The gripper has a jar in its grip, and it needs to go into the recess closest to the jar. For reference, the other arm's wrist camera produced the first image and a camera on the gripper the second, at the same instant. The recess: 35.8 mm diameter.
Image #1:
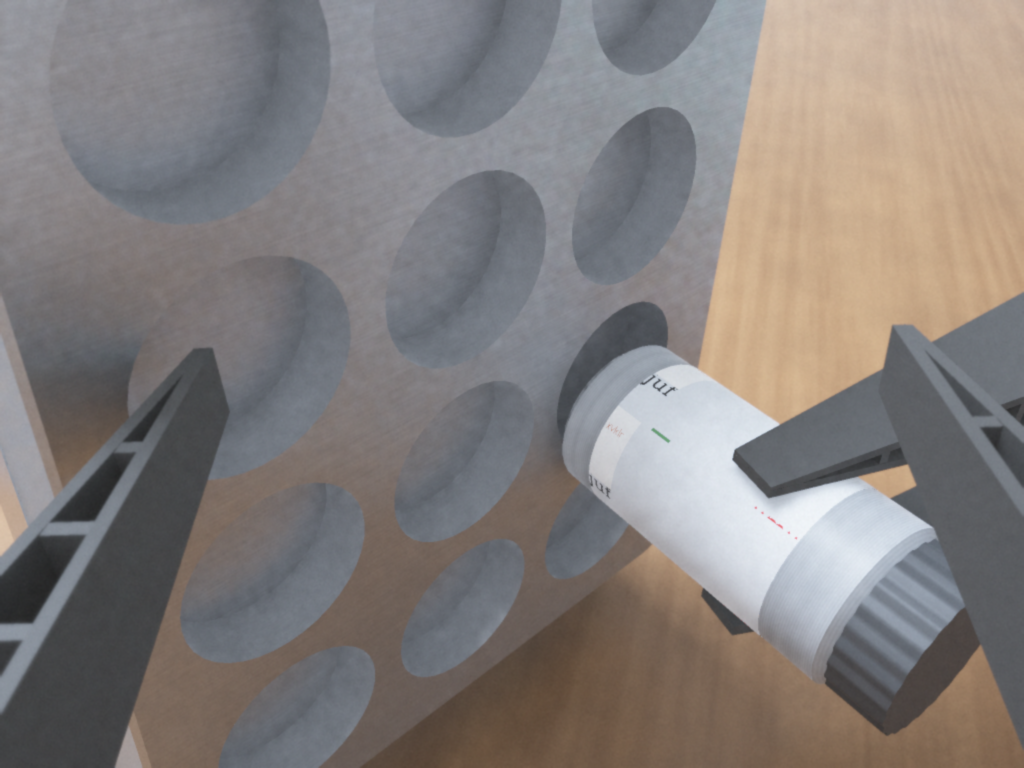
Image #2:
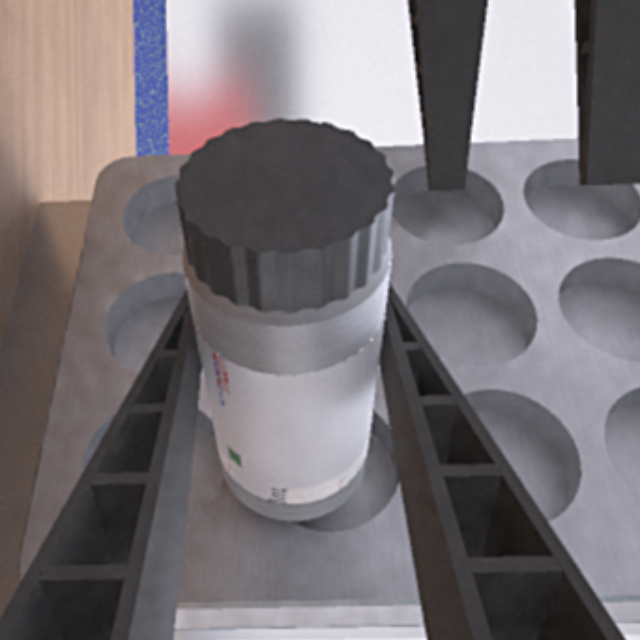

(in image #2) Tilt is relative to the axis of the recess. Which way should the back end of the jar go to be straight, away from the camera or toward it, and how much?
Toward the camera, 6 degrees.
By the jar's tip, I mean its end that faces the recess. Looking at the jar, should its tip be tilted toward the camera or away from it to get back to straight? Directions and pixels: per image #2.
away
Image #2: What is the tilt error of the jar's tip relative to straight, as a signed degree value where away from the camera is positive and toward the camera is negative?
-6°
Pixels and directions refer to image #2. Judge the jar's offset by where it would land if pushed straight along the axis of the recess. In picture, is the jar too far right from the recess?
No
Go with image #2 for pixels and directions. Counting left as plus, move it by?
-8.2 mm
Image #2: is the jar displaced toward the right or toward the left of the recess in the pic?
toward the left
